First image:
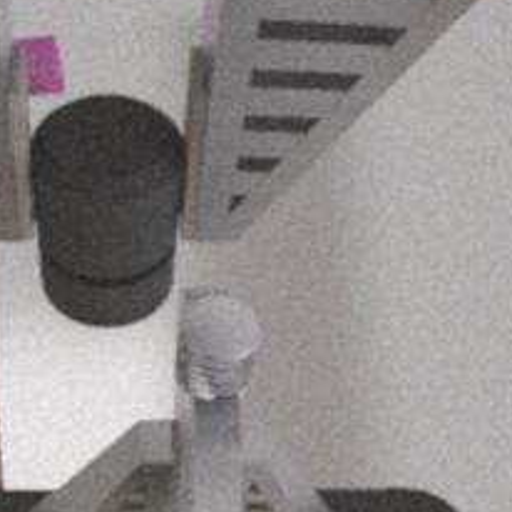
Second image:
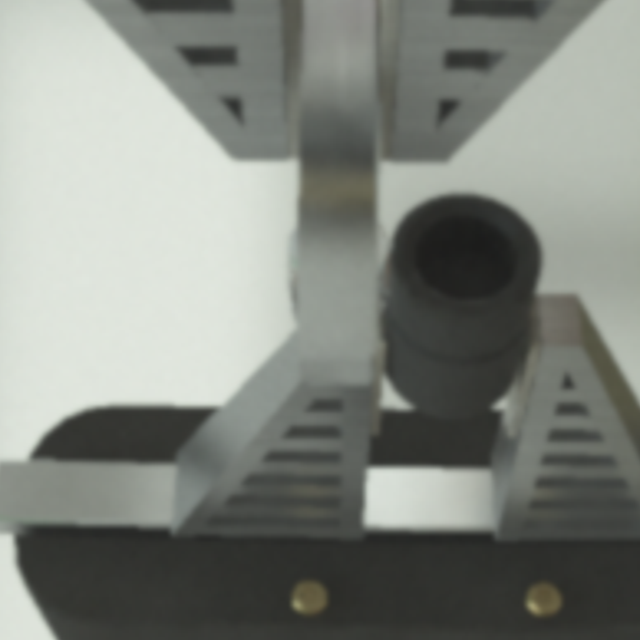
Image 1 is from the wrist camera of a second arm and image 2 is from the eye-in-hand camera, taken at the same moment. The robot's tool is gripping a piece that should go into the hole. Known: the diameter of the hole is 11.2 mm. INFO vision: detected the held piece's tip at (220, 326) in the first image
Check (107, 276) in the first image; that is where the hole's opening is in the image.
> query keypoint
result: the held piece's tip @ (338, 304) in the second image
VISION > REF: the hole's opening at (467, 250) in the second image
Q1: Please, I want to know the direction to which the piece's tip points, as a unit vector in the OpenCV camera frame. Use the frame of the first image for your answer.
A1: [-0.02, -0.52, -0.86]
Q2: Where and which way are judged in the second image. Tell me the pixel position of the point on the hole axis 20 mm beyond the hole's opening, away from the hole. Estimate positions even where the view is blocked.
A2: (485, 125)
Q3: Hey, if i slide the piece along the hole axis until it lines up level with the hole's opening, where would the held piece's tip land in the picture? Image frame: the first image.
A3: (220, 325)
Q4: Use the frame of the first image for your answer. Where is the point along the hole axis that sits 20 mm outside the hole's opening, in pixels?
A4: (106, 364)
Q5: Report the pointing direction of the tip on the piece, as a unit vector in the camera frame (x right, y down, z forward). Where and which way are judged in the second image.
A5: [0.00, 0.48, 0.87]
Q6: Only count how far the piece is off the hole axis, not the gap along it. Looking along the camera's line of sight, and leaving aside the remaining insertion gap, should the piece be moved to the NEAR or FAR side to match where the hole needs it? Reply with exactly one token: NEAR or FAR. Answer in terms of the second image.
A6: FAR
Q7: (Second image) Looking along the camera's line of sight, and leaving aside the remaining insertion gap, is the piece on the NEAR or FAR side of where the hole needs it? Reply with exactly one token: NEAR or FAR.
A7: NEAR
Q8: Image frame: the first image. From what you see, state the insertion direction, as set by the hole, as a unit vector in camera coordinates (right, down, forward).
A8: [-0.01, -0.51, -0.86]
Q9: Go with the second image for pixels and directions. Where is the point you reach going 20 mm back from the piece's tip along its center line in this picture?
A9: (339, 182)
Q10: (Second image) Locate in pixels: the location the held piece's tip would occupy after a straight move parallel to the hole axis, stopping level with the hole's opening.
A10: (338, 305)
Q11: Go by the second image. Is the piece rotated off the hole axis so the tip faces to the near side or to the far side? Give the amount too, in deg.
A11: 1° to the far side
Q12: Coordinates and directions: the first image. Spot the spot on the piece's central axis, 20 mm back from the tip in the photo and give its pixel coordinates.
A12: (206, 412)
